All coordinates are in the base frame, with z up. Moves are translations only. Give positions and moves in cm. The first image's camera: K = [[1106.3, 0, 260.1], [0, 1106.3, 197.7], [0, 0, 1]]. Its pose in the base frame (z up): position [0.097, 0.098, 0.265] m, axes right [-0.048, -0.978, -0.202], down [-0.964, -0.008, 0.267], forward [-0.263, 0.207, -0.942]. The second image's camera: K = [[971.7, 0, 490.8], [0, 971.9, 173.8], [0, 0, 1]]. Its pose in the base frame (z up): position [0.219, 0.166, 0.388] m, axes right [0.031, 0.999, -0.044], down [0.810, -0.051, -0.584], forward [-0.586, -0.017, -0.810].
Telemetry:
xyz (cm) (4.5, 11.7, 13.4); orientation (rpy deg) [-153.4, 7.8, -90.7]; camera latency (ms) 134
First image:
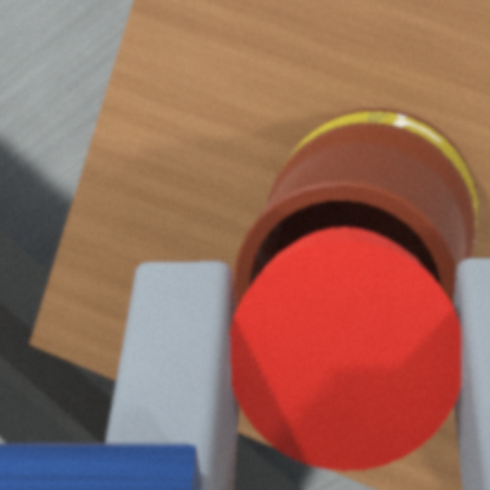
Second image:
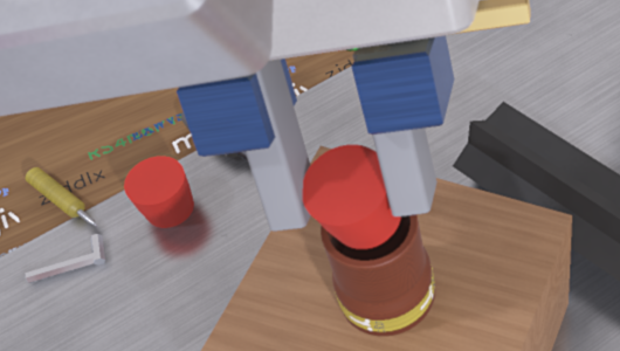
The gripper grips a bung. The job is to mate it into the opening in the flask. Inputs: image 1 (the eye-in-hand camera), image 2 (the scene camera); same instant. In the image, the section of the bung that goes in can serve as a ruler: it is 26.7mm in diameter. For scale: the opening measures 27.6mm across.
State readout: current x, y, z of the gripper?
(4.5, 11.7, 13.4)
